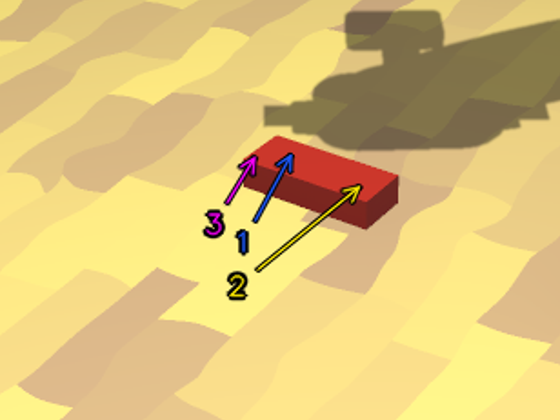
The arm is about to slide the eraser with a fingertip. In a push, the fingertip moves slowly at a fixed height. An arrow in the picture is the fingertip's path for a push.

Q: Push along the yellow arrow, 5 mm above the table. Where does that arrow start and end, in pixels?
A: From [257, 269] to [358, 187]

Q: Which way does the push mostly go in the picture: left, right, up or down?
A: right

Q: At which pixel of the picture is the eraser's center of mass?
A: [320, 181]

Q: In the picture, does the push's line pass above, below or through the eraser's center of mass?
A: Below it

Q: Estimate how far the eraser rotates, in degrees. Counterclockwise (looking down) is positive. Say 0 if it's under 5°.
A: 48
